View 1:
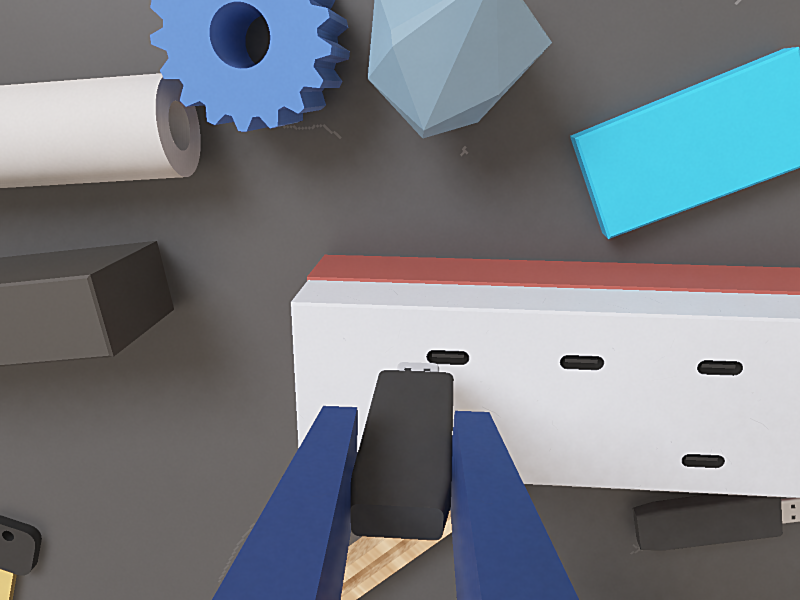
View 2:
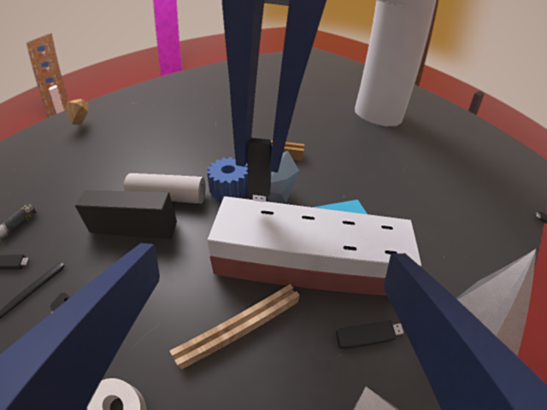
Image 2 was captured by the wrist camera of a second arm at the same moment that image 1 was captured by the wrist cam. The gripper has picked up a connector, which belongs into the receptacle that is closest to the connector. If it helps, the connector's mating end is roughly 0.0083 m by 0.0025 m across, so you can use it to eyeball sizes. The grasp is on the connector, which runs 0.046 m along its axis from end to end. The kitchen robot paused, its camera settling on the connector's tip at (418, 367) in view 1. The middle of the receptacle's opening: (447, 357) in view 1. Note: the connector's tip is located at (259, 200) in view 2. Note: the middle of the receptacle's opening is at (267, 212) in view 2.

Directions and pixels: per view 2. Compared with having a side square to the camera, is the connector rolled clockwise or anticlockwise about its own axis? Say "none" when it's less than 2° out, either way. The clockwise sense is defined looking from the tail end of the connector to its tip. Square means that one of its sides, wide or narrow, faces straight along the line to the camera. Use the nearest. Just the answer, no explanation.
clockwise
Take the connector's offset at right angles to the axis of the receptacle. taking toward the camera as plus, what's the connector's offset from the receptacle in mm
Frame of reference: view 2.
-2.2 mm
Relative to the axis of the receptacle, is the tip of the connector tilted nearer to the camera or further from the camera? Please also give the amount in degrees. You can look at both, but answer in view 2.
1° further
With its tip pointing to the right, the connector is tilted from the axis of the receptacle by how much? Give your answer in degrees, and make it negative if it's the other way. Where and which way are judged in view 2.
0
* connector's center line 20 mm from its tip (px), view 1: (410, 420)
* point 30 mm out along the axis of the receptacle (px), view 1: (444, 430)
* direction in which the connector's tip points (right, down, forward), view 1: [0.08, -0.34, 0.94]
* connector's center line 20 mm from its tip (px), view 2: (259, 176)
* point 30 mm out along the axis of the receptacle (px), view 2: (268, 177)
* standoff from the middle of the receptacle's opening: 8.8 mm
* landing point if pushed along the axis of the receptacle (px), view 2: (259, 210)
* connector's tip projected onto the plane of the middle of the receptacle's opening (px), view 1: (420, 350)
